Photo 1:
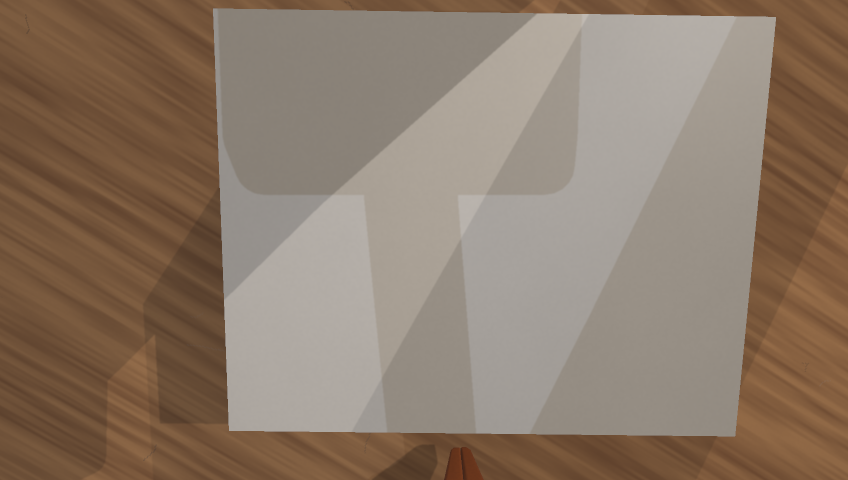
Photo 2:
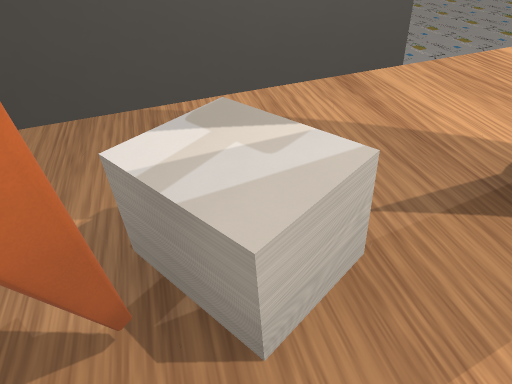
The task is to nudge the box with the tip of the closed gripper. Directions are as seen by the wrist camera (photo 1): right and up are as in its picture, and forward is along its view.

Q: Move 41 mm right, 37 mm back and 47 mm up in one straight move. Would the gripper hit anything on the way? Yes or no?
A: Yes
